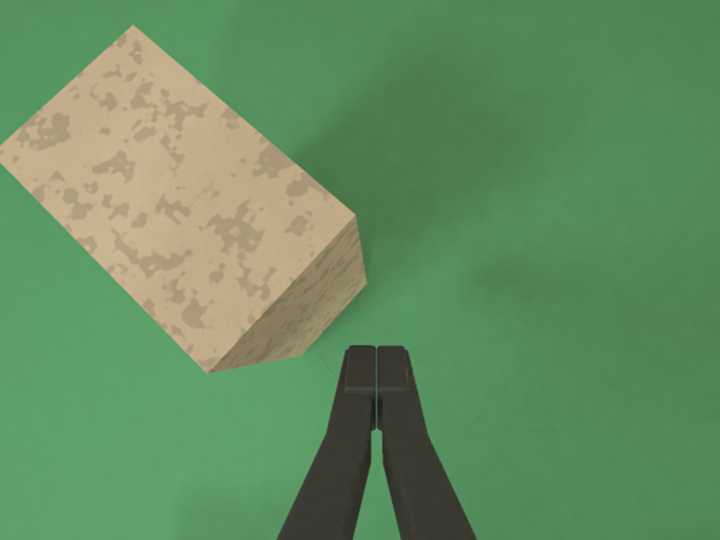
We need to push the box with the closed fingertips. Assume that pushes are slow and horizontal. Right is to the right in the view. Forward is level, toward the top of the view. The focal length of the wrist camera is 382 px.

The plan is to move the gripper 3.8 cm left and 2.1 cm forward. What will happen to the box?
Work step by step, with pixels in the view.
The push goes from [376, 365] to [235, 287].
In the view, it goes mostly left.
The center of mass is at [243, 240]. Projected to the push's height, it's at [235, 234].
The push's line passes below the center of mass.
Pushing left, below the center of mass, turns it clockwise.
Answer: It slides, and turns clockwise by about 20° (seen from above).

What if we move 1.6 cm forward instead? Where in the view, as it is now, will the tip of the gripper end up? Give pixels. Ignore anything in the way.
[376, 301]

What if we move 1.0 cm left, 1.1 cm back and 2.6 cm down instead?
[345, 396]

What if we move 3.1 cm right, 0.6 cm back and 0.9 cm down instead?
[488, 386]
